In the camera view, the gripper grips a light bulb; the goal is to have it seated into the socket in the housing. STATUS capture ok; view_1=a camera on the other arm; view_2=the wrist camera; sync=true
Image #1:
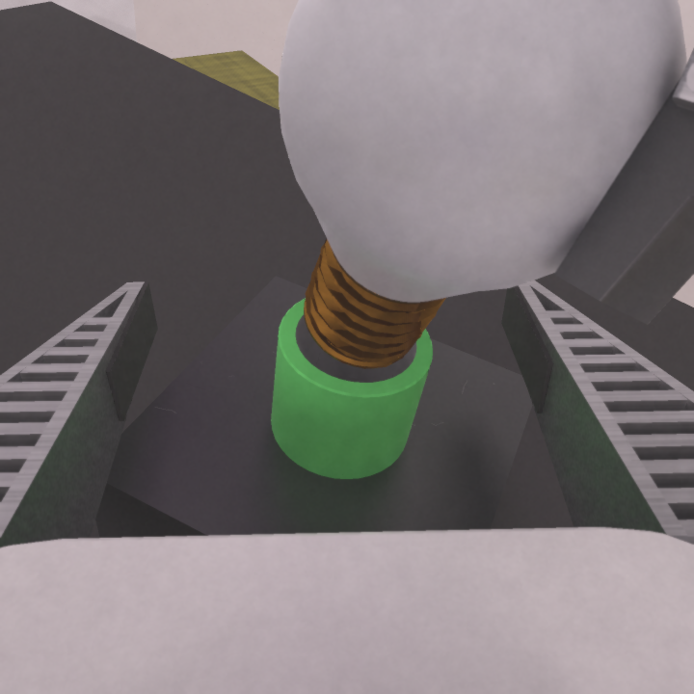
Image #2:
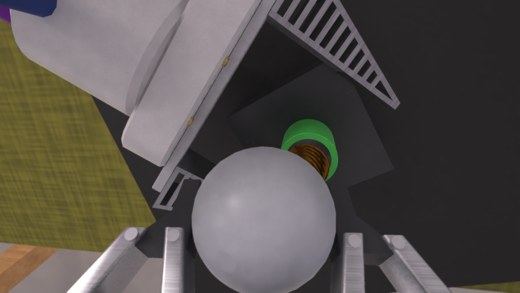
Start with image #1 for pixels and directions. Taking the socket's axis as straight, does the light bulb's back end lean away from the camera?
no

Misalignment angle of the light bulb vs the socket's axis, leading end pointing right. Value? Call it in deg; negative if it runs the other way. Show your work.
Leading end at [360, 318]
50 mm back along its center line: [449, 143]
If it were straight, that would be at [405, 88]
The difference has a component of 51.7 px right
At about 6.37 px/mm, that's 51.7 / 6.37 = 8.1 mm
Its back end leans asin(8.1 / 50) = 9° that way, so its leading end points left
Final answer: -9

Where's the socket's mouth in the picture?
[356, 337]

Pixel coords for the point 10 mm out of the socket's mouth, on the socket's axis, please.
[363, 303]

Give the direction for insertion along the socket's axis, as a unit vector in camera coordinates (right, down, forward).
[-0.13, 0.73, 0.67]

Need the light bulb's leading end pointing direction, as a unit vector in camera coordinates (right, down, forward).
[-0.25, 0.50, 0.83]

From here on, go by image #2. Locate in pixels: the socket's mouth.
[307, 160]

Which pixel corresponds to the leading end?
[307, 164]

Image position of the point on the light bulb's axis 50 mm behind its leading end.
[272, 206]

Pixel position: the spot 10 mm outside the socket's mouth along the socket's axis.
[307, 167]

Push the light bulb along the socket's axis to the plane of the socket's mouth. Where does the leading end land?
[307, 160]

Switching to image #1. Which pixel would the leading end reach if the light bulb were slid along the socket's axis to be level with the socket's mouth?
[356, 338]
